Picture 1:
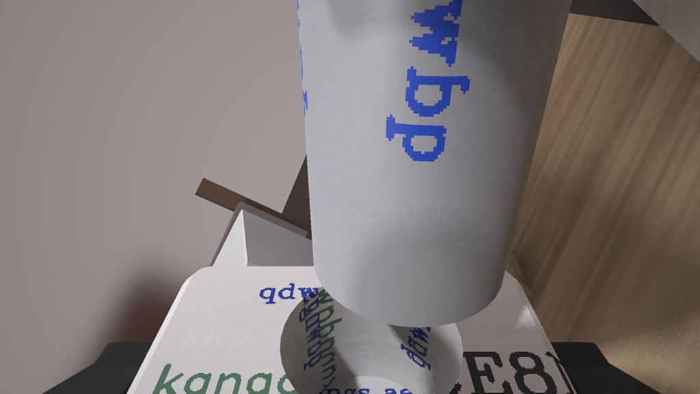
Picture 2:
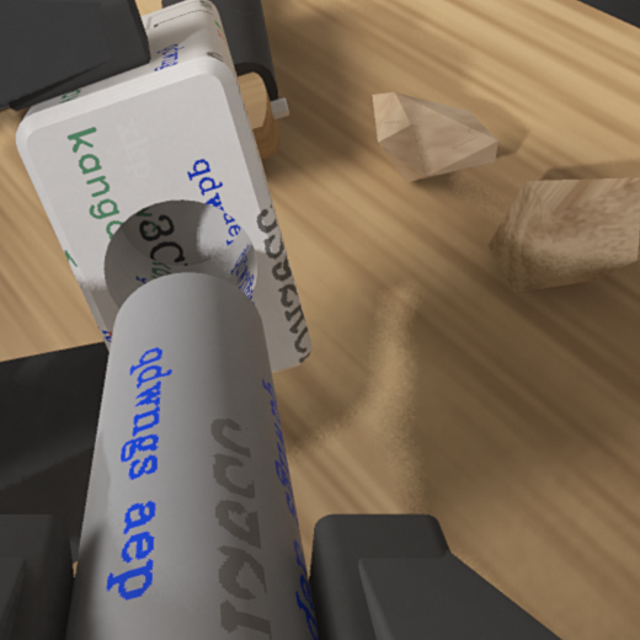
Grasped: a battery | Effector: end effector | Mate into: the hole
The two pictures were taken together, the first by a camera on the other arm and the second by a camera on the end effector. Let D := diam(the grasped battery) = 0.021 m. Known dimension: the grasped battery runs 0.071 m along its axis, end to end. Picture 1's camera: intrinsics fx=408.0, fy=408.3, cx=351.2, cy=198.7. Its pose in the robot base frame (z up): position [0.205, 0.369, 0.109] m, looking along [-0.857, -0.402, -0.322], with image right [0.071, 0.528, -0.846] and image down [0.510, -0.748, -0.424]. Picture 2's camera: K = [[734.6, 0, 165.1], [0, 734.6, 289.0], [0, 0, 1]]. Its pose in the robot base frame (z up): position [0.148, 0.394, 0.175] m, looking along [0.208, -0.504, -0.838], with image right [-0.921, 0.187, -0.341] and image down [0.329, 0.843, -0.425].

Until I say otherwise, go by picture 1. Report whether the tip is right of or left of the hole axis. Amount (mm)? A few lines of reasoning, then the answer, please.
Tip at (406, 257), hole at (370, 336)
Gap along the axis ≈ 13.1 mm
Pushed straight in, it lands at (399, 336)
Its miss has a component of 28.4 px right
Scale that way ≈ 7.72 px/mm
Offset = 28.4 / 7.72 = 3.7 mm
=> 3.7 mm right
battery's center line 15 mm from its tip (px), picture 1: (416, 133)
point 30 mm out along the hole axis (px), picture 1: (378, 114)
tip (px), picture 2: (188, 337)
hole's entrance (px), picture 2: (180, 271)
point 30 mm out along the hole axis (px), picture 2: (179, 391)
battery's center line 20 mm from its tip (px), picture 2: (189, 432)
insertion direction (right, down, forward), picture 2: [0.02, -0.49, 0.87]
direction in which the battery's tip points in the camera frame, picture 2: [0.02, -0.49, 0.87]
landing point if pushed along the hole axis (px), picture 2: (187, 291)

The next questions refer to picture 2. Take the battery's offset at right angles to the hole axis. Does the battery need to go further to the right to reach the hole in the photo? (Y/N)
N

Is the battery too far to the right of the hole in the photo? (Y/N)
Y
